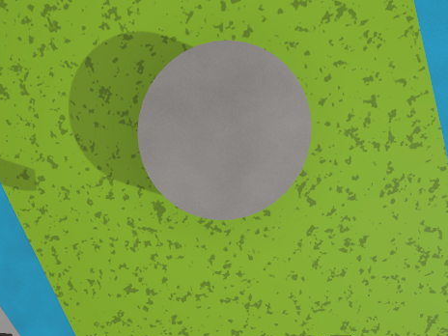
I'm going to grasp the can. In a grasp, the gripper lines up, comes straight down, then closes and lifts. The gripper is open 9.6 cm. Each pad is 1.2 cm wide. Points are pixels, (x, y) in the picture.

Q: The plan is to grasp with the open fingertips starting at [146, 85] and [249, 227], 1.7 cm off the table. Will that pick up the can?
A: Yes
